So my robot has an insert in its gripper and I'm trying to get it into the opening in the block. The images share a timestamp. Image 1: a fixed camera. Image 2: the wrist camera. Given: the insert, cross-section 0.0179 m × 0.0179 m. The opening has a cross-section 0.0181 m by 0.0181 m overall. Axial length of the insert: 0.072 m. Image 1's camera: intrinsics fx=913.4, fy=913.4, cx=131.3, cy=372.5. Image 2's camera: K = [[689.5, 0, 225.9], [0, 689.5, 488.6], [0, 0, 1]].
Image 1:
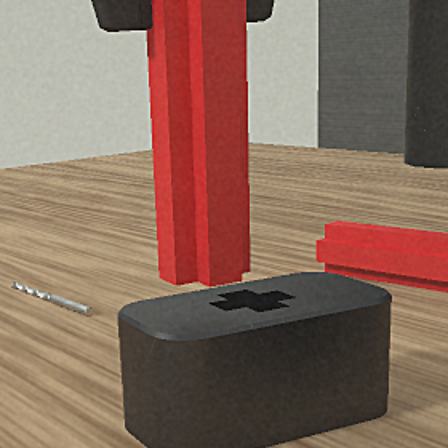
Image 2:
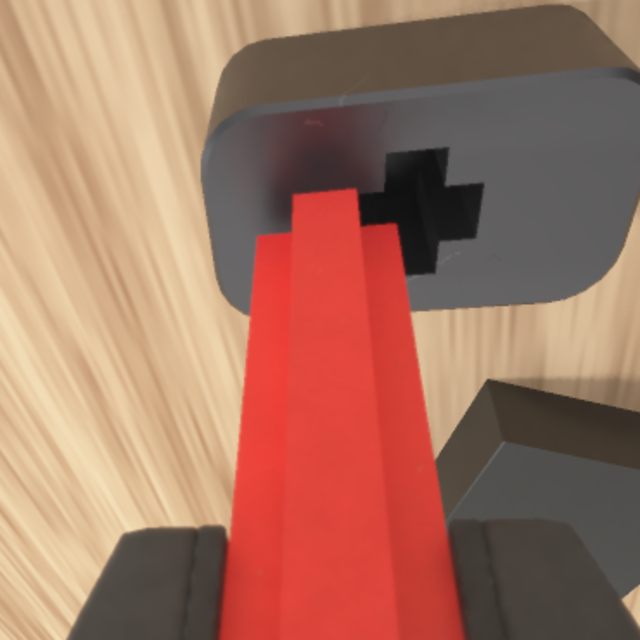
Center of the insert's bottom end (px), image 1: (204, 274)
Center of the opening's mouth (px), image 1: (252, 300)
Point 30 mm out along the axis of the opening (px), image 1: (250, 162)
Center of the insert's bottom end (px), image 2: (326, 256)
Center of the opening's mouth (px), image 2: (412, 217)
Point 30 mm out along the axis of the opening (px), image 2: (442, 348)
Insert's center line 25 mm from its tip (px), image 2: (330, 378)
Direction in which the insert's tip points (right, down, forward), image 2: [0.08, -0.76, 0.65]
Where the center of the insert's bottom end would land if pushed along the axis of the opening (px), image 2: (325, 228)
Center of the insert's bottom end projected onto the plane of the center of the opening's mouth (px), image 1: (206, 309)
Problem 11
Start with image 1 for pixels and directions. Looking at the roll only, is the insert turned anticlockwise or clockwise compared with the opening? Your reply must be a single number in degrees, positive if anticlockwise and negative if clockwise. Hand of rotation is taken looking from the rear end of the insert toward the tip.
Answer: 1
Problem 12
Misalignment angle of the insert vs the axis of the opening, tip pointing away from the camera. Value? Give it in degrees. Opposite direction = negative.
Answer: 1
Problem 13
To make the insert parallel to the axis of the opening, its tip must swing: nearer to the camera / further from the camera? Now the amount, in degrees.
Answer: 1 degree nearer
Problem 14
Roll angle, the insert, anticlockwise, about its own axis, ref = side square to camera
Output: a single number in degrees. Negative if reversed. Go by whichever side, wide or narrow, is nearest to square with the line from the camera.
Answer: 29
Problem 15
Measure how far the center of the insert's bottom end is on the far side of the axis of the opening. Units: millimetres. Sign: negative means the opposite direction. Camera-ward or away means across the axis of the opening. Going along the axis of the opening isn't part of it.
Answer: -6.5
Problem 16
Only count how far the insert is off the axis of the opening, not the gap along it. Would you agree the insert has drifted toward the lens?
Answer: Yes
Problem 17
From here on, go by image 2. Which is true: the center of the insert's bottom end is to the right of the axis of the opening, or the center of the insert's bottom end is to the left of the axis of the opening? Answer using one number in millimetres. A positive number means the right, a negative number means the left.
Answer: -11.9
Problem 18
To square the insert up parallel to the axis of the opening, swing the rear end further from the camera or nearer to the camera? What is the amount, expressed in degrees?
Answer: 1 degree nearer
